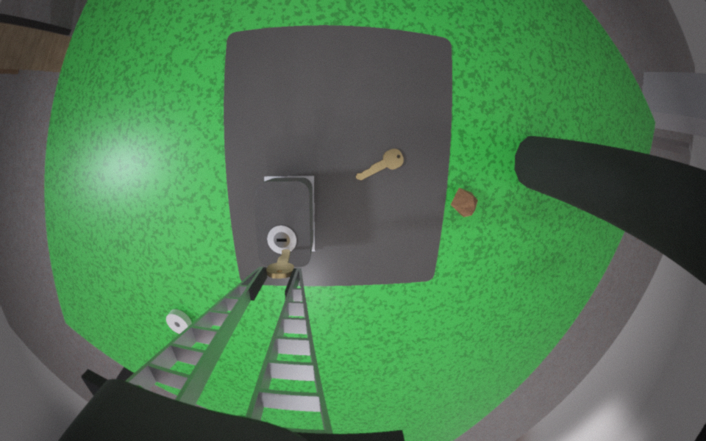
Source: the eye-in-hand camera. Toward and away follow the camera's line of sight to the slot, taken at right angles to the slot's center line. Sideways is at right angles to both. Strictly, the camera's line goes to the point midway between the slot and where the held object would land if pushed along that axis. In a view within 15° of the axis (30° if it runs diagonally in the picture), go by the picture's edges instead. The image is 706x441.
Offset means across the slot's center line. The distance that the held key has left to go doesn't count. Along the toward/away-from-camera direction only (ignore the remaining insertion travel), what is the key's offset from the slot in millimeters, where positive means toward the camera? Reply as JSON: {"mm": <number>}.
{"mm": -6.0}
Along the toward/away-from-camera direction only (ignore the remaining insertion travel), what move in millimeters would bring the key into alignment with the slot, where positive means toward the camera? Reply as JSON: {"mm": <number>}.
{"mm": 6.0}
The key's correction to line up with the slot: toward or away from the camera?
Toward
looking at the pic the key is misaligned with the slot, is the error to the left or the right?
to the right
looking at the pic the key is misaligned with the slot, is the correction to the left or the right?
to the left
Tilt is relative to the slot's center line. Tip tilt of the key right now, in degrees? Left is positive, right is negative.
+3.2°
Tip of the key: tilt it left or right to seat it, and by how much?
Right by 3.2°
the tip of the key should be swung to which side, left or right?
right
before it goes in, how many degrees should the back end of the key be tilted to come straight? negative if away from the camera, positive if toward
-2.0°
